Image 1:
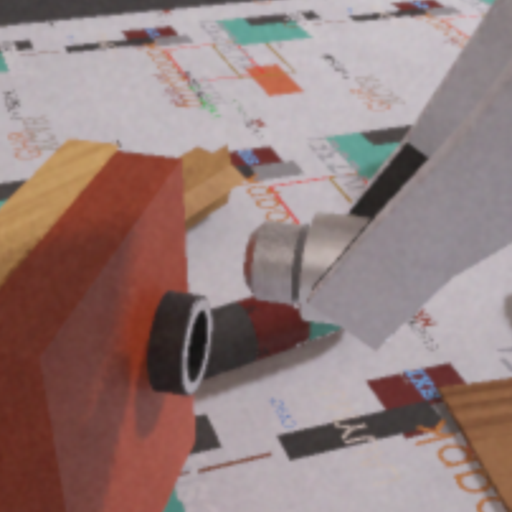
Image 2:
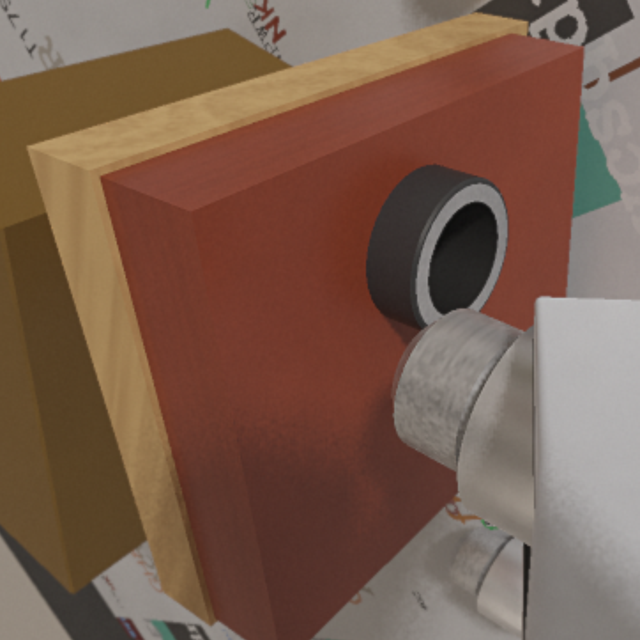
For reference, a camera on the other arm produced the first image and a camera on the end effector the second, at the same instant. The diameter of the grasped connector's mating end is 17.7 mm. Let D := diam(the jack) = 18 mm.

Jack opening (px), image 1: [197, 346]
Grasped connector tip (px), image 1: [251, 258]
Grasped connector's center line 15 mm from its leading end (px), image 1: [316, 267]
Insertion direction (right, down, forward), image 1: [-0.97, -0.16, 0.17]
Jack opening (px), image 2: [464, 259]
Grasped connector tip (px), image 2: [426, 369]
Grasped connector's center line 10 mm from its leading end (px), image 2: [493, 402]
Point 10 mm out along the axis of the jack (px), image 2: [520, 279]
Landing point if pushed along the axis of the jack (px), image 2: [343, 334]
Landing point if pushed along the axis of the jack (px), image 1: [194, 250]
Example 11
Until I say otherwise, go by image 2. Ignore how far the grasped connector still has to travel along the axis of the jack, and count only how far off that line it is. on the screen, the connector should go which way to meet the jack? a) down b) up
b
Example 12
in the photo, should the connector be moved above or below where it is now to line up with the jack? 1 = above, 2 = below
1
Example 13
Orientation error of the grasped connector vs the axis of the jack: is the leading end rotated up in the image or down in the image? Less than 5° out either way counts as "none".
none
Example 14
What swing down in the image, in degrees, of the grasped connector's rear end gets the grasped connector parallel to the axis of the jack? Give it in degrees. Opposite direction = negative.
-2
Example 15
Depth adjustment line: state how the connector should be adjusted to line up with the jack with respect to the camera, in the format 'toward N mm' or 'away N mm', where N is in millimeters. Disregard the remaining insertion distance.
away 21 mm
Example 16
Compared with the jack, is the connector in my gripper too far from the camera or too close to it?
It's too close to the camera.
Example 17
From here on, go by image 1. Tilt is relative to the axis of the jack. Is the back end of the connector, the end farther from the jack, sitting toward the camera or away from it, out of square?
Toward the camera
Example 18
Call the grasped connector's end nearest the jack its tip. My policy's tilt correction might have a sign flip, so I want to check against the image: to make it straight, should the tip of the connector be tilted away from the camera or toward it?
The tip should be tilted toward the camera.
